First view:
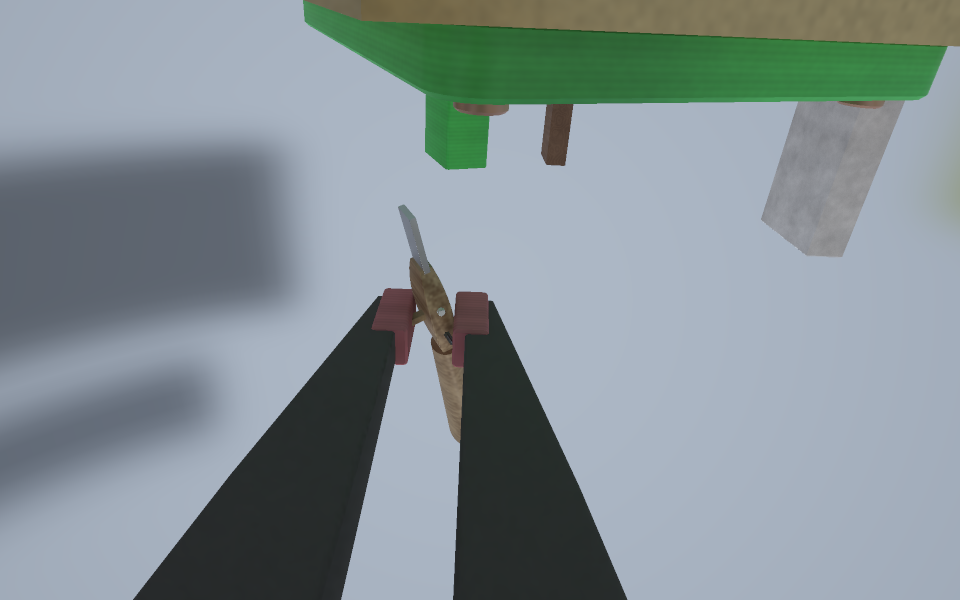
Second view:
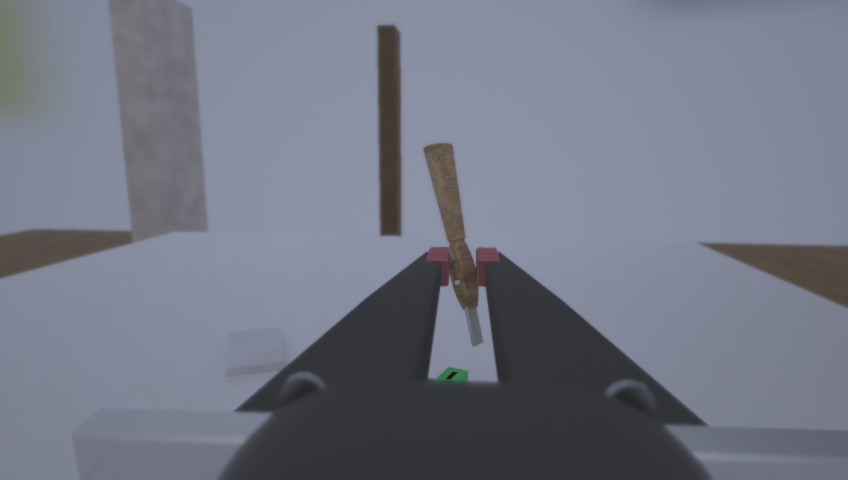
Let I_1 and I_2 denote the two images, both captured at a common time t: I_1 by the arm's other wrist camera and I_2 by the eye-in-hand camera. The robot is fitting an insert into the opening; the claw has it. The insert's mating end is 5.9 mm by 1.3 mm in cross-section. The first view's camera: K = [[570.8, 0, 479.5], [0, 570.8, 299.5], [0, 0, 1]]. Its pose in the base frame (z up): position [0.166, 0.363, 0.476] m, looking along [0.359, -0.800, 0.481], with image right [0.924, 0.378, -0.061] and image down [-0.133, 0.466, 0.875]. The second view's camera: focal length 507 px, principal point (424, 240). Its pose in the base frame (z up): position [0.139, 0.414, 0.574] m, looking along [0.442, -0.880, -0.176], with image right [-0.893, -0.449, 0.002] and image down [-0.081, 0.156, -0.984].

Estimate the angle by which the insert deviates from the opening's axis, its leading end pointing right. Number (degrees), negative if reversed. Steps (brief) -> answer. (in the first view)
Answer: Leading end at (406, 211)
50 mm back along its center line: (456, 388)
If it were straight, that would be at (406, 425)
The difference has a component of 49.6 px right
At about 4.36 px/mm, that's 49.6 / 4.36 = 11.4 mm
Its back end leans asin(11.4 / 50) = 13° that way, so its leading end points left
So: -13

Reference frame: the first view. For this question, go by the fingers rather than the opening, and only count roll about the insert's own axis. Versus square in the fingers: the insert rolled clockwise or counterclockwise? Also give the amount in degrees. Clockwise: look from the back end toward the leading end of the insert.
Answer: 28° clockwise

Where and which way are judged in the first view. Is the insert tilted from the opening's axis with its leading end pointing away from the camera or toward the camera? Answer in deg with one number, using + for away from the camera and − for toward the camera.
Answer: -12

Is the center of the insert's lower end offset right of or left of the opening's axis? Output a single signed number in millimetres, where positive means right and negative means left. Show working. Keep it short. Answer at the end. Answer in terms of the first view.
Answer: Leading end at (406, 211), opening at (454, 159)
Gap along the axis ≈ 10.4 mm
Pushed straight in, it lands at (406, 154)
Its miss has a component of 48.1 px left
Scale that way ≈ 5.88 px/mm
Offset = 48.1 / 5.88 = 8.2 mm
So: -8.2

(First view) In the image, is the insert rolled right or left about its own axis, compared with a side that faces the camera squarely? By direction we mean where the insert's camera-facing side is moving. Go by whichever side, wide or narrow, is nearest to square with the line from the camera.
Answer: right
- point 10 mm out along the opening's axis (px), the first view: (452, 214)
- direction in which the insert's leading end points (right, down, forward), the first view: [-0.15, -0.74, -0.66]
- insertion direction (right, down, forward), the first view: [0.06, -0.87, -0.48]
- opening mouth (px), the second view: (451, 375)
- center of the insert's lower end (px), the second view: (477, 344)
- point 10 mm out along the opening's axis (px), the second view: (451, 346)
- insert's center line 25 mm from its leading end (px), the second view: (462, 268)
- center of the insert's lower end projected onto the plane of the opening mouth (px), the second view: (477, 374)

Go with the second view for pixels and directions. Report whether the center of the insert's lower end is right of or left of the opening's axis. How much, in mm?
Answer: 8.3 mm right

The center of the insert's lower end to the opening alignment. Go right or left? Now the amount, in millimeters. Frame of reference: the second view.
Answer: 8.3 mm left
